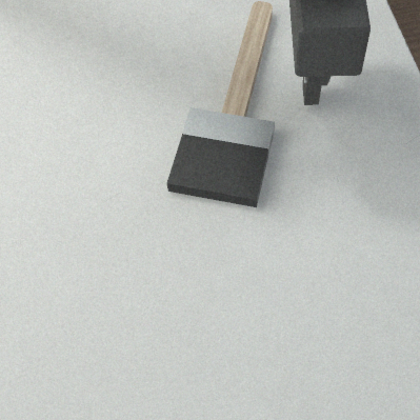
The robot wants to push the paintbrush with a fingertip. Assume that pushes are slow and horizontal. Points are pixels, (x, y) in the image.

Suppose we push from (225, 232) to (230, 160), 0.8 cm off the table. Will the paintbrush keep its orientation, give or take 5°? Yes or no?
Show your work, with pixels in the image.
In the image, it goes mostly up.
The center of mass is at (232, 120).
The push's line passes through the center of mass.
Pushing up, through the center of mass, slides it with almost no turn.
Answer: Yes
